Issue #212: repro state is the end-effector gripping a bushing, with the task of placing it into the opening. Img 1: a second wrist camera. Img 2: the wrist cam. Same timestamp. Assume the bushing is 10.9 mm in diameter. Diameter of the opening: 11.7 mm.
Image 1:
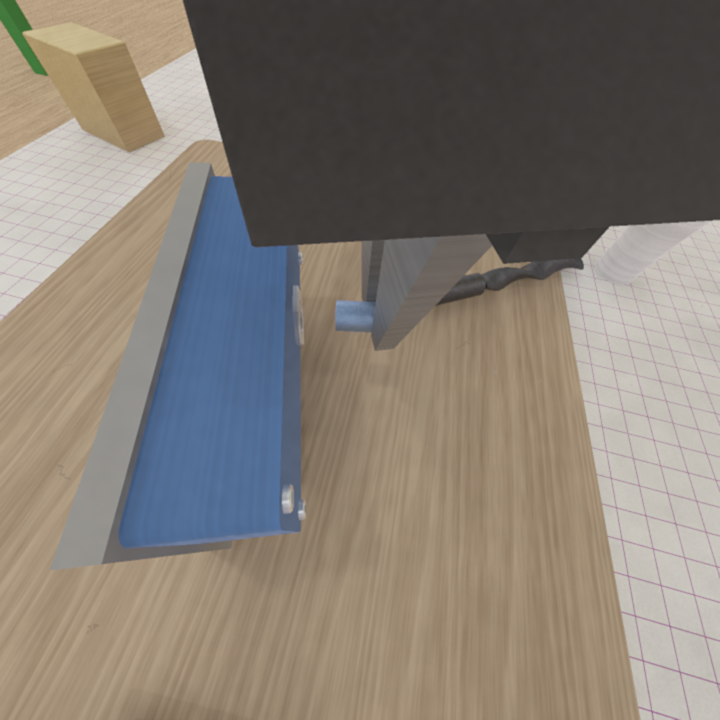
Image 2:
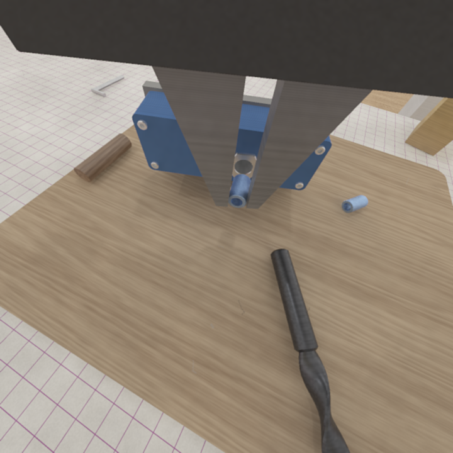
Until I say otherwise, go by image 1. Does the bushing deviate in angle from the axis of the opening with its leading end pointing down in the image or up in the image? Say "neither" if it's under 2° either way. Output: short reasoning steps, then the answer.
Leading end at (336, 315)
10 mm back along its center line: (363, 317)
If it were straight, that would be at (363, 314)
The difference has a component of 2.4 px down in the image
At about 2.79 px/mm, that's 2.4 / 2.79 = 0.9 mm
Its rear end leans asin(0.9 / 10) = 5° that way, so its leading end points up in the image
Answer: Up

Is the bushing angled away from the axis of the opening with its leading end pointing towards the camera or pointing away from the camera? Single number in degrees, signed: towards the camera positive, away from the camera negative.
-5
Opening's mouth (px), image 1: (301, 317)
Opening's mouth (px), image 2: (243, 167)
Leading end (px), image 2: (242, 181)
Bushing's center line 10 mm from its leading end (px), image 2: (239, 192)
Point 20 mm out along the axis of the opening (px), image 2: (241, 190)
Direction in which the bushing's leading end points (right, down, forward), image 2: [0.23, -0.82, 0.52]
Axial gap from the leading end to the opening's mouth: 12.3 mm
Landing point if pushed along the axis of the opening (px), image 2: (243, 167)
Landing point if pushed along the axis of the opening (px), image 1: (301, 316)

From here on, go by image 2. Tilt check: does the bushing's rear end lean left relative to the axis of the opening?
Yes

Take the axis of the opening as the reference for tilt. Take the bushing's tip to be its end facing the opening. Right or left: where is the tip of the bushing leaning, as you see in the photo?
right
